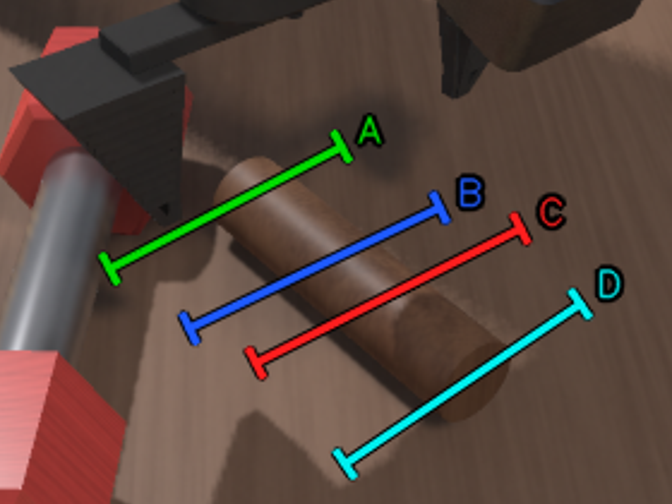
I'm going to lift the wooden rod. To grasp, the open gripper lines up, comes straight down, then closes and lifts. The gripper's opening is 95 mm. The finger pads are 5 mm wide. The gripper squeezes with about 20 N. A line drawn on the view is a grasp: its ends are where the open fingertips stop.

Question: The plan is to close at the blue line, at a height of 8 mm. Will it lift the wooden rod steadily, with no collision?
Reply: Yes.
